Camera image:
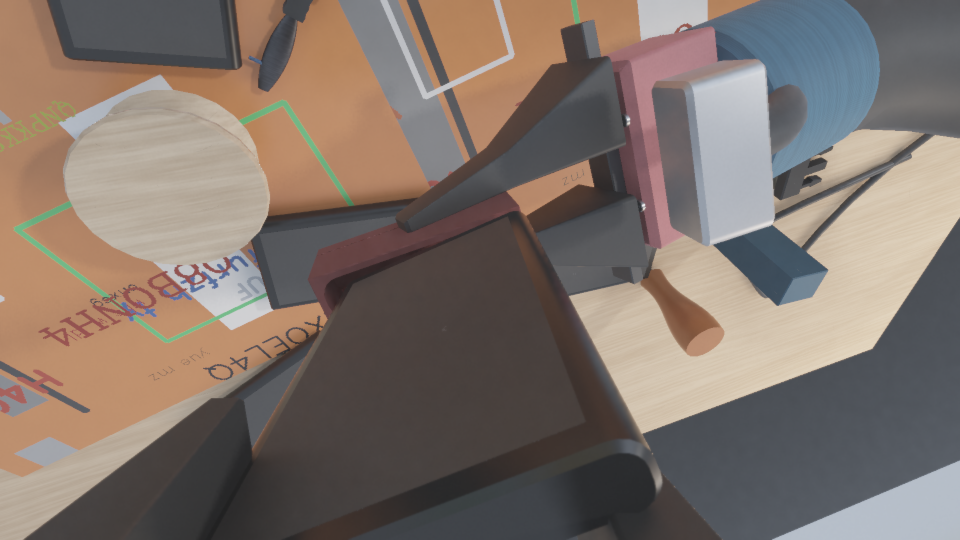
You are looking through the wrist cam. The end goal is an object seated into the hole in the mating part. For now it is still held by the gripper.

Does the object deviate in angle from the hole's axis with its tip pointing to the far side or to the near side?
Far side

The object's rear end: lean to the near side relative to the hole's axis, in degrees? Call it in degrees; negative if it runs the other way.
4.2

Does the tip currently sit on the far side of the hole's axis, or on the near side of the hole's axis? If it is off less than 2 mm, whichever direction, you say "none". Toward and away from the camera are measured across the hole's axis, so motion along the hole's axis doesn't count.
Near side

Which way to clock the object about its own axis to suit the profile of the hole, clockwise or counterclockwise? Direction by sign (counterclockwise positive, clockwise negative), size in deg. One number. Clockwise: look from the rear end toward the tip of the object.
-6.2

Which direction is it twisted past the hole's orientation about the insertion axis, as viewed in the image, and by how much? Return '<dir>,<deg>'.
counterclockwise,6.2

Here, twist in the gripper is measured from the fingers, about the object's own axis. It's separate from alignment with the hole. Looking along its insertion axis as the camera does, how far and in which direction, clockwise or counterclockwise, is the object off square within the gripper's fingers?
It's 24.2° counterclockwise off square in the fingers.

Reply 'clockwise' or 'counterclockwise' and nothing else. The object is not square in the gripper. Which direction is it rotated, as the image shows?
counterclockwise
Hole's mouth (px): (424, 268)
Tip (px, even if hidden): (437, 260)
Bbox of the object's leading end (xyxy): [350, 214, 527, 304]
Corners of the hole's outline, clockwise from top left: (318, 284), (514, 215), (525, 254), (336, 321)
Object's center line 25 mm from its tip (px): (433, 289)
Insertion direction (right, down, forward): [-0.16, -0.37, 0.91]
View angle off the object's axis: 18.3°
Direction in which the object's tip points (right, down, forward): [-0.04, -0.33, 0.94]
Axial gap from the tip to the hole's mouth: 3.2 mm
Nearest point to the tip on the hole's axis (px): (424, 272)
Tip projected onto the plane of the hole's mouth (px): (436, 257)
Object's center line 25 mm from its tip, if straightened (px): (445, 294)
